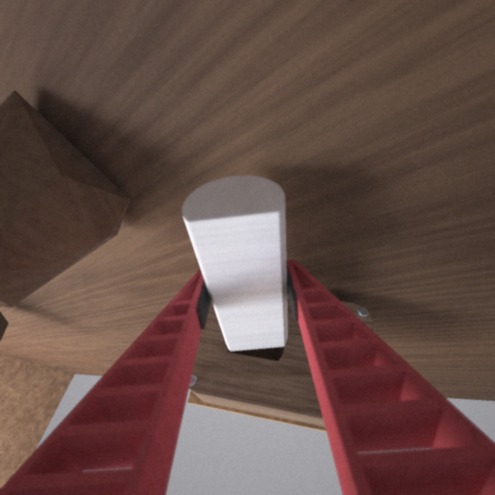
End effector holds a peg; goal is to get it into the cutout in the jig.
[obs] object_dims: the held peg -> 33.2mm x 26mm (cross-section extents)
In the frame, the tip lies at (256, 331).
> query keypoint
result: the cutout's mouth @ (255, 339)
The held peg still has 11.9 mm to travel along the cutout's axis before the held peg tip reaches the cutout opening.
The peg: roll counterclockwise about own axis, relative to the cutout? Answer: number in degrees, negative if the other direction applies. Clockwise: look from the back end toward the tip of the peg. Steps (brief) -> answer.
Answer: Across its tip, its midline runs from (225, 334) to (287, 328)
Matched to the cutout, that would run from (226, 328) to (287, 335)
So it's rolled about 13° counterclockwise
Answer: 13
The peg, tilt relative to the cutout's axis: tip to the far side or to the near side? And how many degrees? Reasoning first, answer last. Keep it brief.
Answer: Tip at (256, 331)
50 mm back along its center line: (244, 266)
If it were straight, that would be at (258, 286)
The difference has a component of 21.1 px to the far side
At about 2.24 px/mm, that's 21.1 / 2.24 = 9.4 mm
Its back end leans asin(9.4 / 50) = 11° that way, so its tip points to the near side
Answer: near side, 11°
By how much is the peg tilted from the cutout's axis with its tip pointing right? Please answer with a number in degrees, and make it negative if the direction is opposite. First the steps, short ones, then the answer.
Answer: Tip at (256, 331)
50 mm back along its center line: (244, 266)
If it were straight, that would be at (258, 286)
The difference has a component of 15.0 px left
At about 2.58 px/mm, that's 15.0 / 2.58 = 5.8 mm
Its back end leans asin(5.8 / 50) = 7° that way, so its tip points right
Answer: 7
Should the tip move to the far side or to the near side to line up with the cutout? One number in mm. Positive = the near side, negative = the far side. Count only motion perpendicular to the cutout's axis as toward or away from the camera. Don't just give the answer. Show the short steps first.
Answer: Tip at (256, 331), cutout at (255, 339)
Gap along the axis ≈ 11.9 mm
Pushed straight in, it lands at (255, 338)
Its miss has a component of 0.2 px to the far side
Scale that way ≈ 1.79 px/mm
Offset = 0.2 / 1.79 = 0.1 mm
Answer: 0.1
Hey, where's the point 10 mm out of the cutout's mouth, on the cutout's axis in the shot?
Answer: (255, 333)
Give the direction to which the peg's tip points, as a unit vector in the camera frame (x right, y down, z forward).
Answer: [0.11, 0.74, 0.67]
